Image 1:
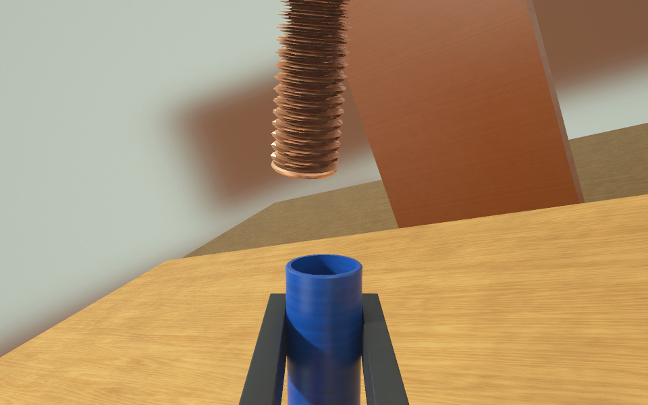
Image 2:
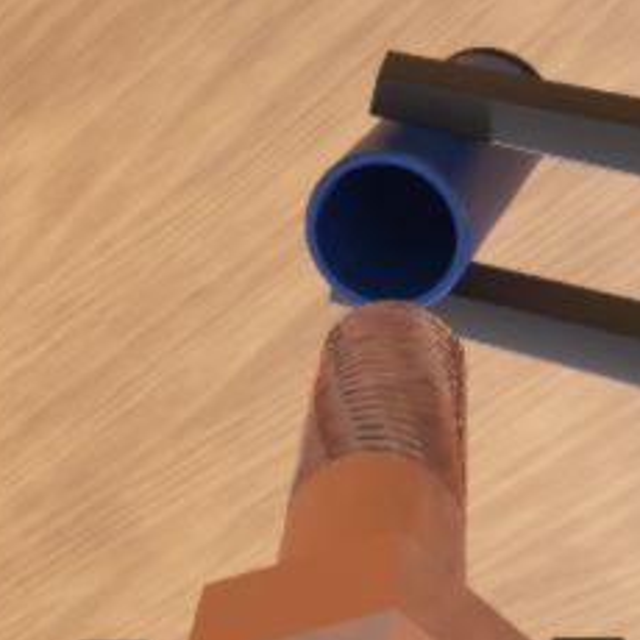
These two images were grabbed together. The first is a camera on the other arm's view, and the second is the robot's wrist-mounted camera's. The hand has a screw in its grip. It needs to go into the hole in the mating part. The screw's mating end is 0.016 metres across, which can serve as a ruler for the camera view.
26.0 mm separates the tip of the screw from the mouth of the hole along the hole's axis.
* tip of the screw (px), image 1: (304, 168)
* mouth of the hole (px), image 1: (323, 264)
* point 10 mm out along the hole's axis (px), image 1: (323, 227)
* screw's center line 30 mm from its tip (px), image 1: (313, 33)
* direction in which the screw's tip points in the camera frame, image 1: [-0.08, 0.92, 0.37]
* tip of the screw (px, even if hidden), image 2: (391, 368)
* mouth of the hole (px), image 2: (385, 233)
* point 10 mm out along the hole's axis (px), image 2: (363, 259)
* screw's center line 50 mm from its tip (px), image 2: (371, 570)
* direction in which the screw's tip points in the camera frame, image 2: [0.05, -0.27, 0.96]
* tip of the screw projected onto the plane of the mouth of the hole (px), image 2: (446, 289)
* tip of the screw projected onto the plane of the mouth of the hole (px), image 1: (305, 275)
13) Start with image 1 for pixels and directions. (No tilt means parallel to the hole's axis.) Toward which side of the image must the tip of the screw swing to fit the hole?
Right
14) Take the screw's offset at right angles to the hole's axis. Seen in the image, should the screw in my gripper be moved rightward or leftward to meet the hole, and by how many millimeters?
Rightward, 4.8 mm
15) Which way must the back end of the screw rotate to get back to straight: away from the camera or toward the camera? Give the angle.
Away from the camera, 12°
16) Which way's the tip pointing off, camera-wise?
Away from the camera.
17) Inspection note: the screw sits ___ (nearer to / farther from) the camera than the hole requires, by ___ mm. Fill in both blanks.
Nearer to, 8.5 mm
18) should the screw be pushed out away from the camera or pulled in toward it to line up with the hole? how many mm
pushed out away from the camera, 8.5 mm
